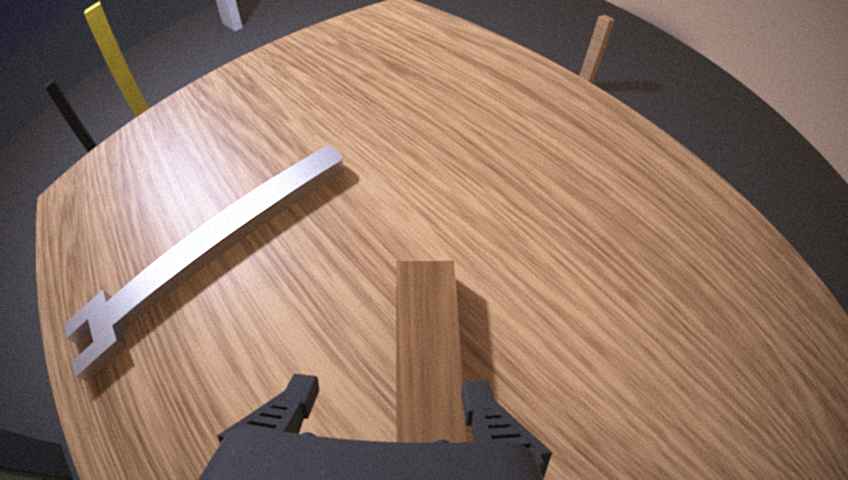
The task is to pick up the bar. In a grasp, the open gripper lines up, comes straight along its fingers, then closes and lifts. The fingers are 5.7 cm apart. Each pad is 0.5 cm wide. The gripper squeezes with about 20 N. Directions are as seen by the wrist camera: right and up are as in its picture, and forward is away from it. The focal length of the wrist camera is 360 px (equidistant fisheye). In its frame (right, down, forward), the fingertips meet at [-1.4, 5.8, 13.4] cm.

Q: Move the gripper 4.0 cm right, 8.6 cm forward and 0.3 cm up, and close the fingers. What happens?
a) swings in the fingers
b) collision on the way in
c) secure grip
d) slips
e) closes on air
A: b
